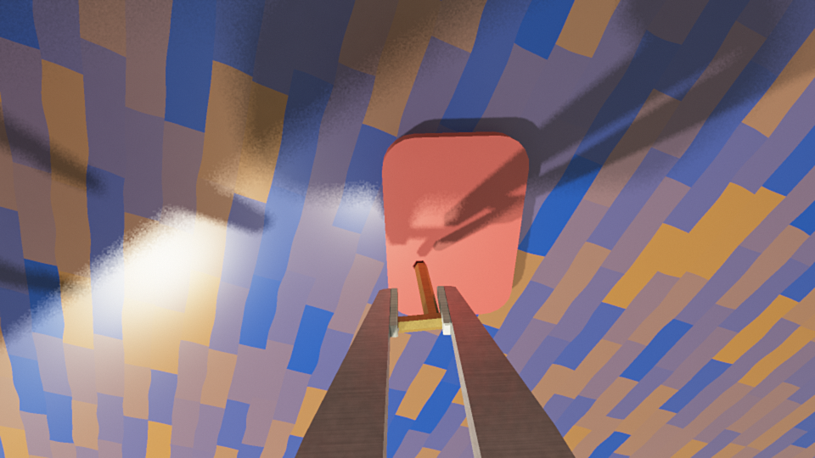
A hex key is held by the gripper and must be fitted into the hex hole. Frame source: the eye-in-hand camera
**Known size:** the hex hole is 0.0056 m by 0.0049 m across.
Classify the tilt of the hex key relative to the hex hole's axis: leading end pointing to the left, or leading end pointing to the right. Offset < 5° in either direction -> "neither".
neither

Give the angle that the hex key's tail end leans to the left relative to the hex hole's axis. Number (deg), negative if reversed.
-4

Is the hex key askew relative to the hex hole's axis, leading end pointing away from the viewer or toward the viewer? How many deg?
Toward, 1°

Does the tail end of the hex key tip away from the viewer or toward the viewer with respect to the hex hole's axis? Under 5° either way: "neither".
neither

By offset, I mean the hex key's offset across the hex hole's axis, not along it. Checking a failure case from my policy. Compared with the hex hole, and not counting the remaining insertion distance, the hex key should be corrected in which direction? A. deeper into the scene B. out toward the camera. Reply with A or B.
A

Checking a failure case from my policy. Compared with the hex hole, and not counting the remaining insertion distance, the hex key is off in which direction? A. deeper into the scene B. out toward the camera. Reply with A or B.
B
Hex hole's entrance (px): (420,266)
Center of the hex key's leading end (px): (420,267)
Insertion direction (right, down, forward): [-0.02, -0.44, 0.90]
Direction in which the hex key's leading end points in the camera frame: [-0.09, -0.44, 0.89]

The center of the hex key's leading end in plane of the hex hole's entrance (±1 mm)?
No
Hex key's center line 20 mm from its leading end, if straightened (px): (424,299)
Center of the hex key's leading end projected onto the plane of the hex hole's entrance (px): (419,256)
